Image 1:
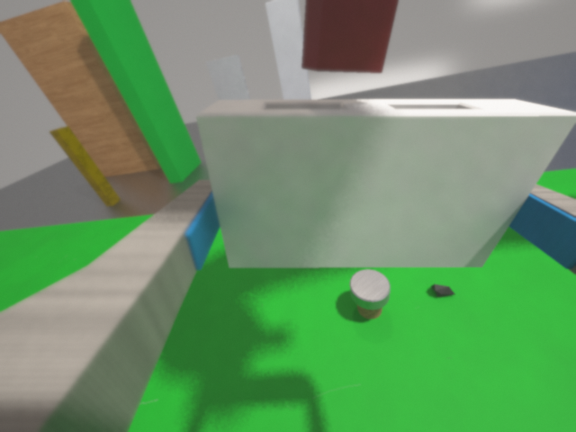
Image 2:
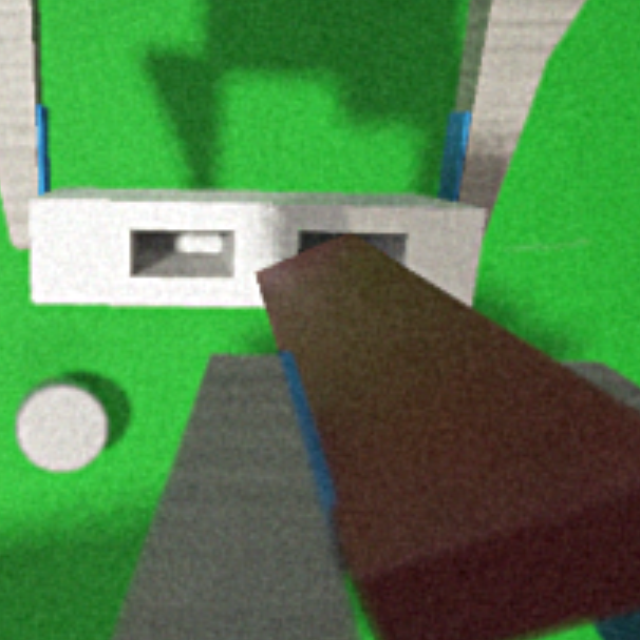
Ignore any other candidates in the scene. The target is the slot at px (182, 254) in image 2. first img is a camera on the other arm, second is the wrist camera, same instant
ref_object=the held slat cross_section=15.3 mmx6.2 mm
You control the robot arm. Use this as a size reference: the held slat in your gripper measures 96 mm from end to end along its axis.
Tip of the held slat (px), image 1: [342, 71]
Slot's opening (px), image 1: [430, 105]
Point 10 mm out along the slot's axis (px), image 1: [447, 47]
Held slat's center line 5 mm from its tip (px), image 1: [346, 40]
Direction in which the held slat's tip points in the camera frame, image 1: [-0.05, 0.83, 0.56]
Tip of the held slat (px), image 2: [308, 271]
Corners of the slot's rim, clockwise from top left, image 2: [129, 228], [236, 230], [234, 280], [129, 278]
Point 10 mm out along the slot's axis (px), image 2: [183, 262]
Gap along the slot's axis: 6 mm
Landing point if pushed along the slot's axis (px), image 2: [302, 266]
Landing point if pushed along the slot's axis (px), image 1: [338, 104]
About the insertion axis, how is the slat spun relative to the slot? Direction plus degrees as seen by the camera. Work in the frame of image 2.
CCW 24.2°
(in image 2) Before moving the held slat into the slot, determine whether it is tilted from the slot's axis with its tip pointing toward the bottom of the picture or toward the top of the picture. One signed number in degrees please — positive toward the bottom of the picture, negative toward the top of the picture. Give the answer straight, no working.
0.0
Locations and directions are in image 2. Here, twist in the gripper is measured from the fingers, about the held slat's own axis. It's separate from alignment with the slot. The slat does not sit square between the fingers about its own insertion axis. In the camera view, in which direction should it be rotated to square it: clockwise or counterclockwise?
Clockwise
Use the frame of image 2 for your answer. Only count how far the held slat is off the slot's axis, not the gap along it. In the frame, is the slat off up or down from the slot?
down
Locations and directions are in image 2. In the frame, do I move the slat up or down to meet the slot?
up
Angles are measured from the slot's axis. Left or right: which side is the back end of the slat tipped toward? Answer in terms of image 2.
Left
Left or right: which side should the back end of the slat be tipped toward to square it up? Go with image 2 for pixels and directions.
Right
